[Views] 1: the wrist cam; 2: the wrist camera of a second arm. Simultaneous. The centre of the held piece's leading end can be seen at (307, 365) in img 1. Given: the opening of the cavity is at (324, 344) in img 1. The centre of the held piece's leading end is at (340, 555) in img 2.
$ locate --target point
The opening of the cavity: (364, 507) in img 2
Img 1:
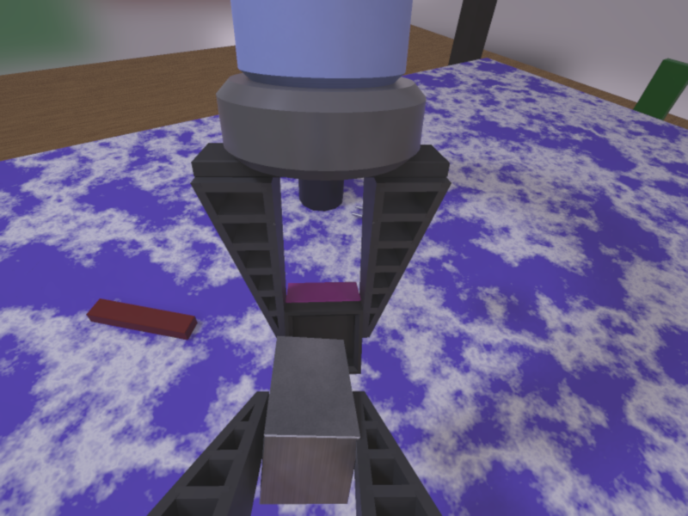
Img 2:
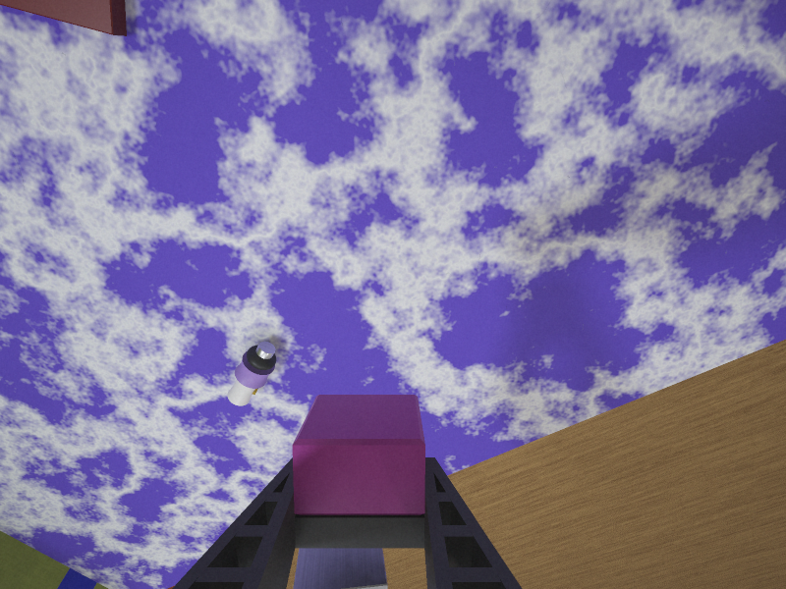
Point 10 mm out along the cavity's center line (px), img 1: (325, 358)
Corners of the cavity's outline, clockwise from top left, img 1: (292, 319), (355, 317), (354, 368), (294, 370)
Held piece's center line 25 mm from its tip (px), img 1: (307, 407)
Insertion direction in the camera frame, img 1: [-0.08, -0.37, 0.92]
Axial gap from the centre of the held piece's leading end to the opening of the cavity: 0.016 m
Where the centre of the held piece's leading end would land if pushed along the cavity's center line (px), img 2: (339, 510)
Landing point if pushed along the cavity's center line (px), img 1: (307, 343)
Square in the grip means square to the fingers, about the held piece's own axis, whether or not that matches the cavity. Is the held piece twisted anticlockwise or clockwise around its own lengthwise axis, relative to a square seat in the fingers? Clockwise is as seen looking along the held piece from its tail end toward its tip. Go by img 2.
Clockwise
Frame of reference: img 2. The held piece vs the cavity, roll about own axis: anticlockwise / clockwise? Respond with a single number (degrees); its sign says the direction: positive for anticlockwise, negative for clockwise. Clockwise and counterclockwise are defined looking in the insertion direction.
-7
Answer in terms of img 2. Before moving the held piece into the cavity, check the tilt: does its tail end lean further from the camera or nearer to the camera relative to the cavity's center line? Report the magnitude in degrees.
2° nearer
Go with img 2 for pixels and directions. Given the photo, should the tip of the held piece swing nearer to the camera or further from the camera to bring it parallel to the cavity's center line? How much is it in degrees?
2° nearer
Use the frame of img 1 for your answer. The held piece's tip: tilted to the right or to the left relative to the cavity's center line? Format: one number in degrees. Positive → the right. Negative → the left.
-1
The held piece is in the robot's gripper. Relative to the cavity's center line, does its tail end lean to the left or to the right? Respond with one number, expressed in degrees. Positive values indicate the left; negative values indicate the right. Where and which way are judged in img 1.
-1
